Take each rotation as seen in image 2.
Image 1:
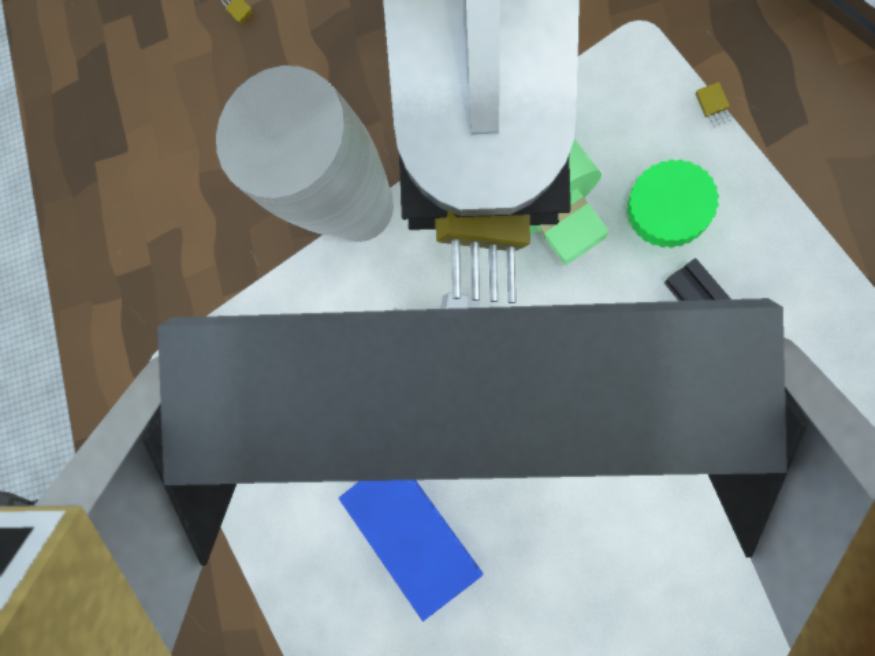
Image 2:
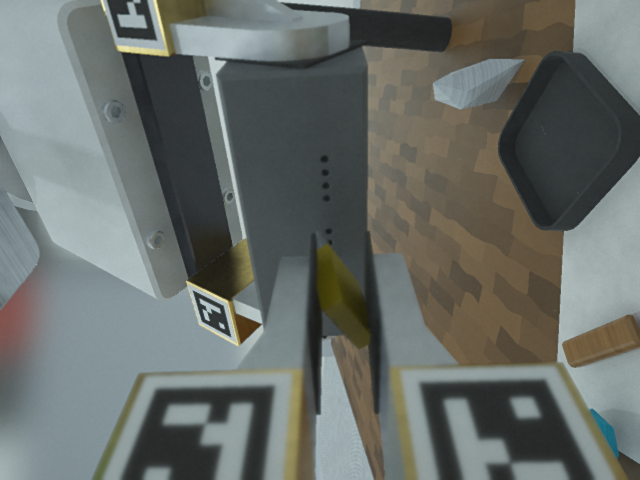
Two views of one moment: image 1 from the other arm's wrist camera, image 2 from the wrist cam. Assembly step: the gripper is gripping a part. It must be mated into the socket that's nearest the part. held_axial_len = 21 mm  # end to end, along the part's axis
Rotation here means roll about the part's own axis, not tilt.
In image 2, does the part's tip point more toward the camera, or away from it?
Away
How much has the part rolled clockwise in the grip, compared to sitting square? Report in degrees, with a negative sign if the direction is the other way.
-28
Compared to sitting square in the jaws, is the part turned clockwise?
No
